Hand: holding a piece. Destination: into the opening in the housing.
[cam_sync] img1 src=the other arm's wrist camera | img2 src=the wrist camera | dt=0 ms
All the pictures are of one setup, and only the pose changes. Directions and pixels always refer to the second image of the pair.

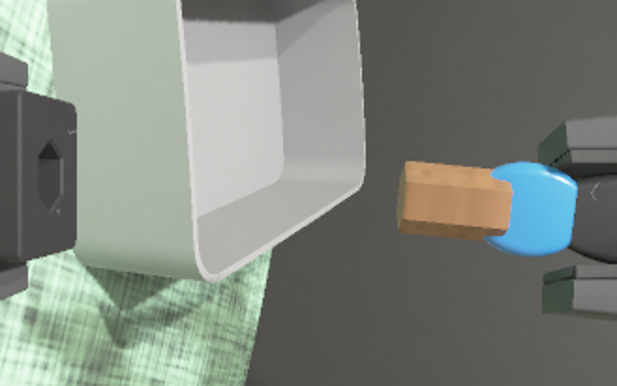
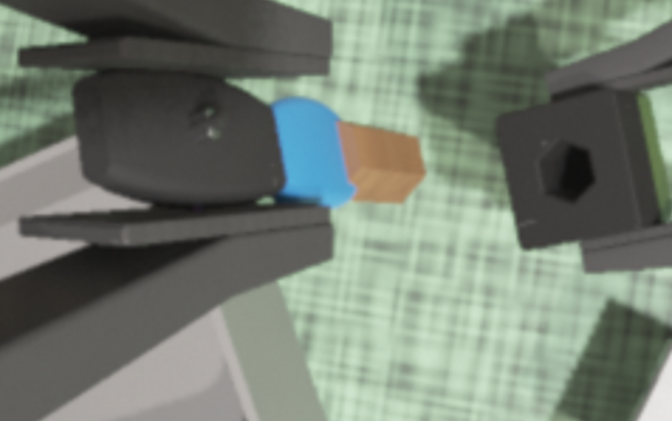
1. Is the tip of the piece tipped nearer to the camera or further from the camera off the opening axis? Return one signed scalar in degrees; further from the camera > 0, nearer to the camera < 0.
-1

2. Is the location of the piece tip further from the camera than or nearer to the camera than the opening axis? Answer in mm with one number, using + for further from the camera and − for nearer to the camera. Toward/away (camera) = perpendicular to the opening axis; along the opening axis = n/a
+3.5

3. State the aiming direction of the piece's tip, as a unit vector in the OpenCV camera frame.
[0.56, 0.09, 0.83]

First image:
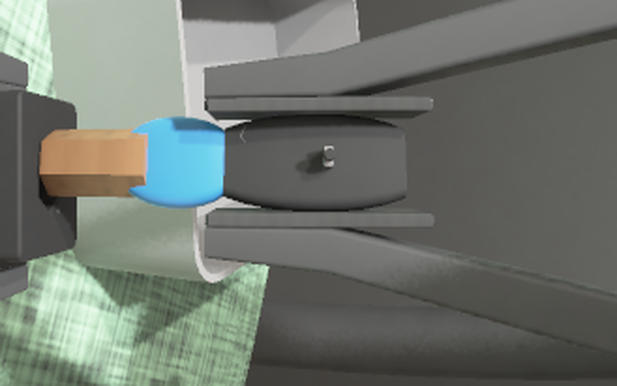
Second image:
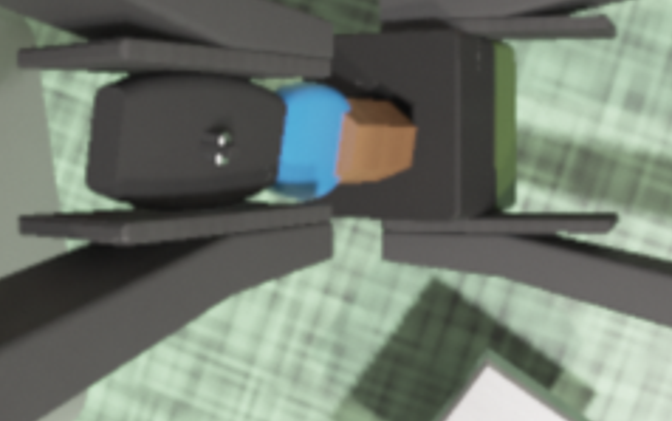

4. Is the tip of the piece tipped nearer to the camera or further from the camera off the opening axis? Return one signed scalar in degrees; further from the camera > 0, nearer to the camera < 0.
-2

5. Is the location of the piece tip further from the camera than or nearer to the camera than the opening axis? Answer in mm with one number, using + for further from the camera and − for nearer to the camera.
-1.3

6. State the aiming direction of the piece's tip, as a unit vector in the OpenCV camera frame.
[0.50, 0.01, 0.87]

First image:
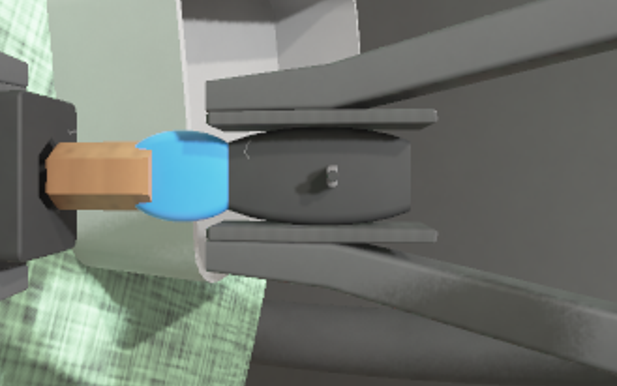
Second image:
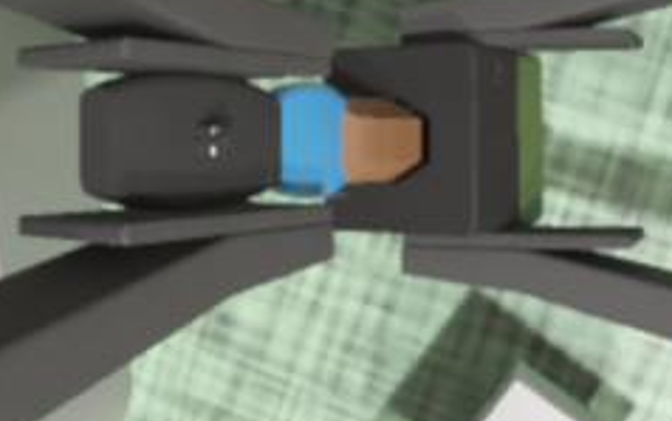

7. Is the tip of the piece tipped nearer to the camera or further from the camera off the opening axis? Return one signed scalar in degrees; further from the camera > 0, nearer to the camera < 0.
0

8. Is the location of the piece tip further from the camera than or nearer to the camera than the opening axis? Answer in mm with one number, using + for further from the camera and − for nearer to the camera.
0.0

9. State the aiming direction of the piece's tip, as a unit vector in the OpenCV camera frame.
[0.54, 0.00, 0.84]

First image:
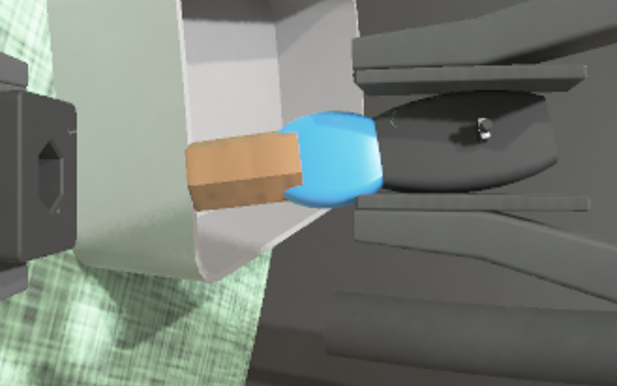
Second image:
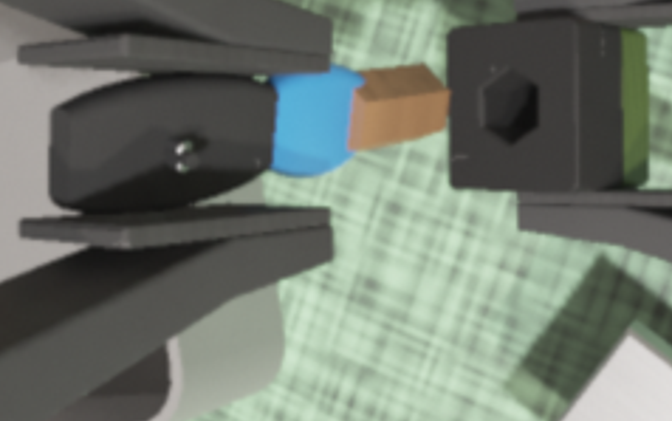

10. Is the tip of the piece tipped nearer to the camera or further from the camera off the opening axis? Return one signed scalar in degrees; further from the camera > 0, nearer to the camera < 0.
-1

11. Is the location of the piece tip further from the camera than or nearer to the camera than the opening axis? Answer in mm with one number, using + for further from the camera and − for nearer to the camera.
-1.8

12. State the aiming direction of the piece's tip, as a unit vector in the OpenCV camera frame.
[0.69, -0.12, 0.71]

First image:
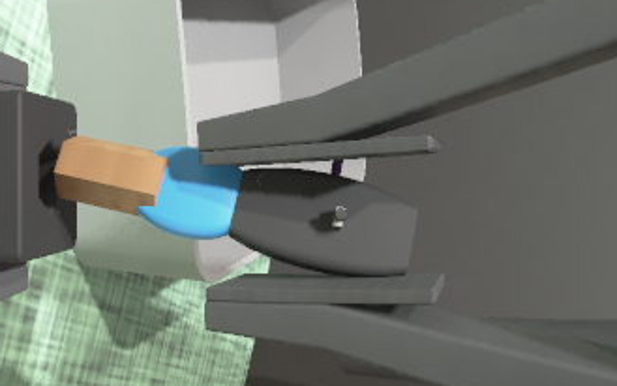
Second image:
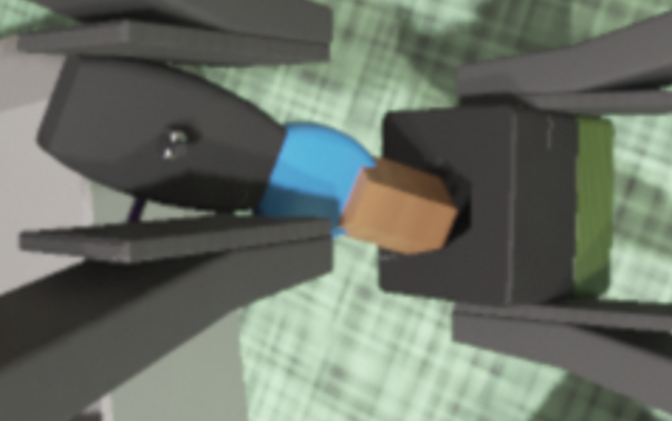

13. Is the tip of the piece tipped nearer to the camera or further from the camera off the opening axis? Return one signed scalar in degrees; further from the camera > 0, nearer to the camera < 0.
0

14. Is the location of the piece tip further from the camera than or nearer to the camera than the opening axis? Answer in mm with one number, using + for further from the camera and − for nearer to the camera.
+0.1

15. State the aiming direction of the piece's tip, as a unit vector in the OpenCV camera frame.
[0.71, 0.26, 0.65]
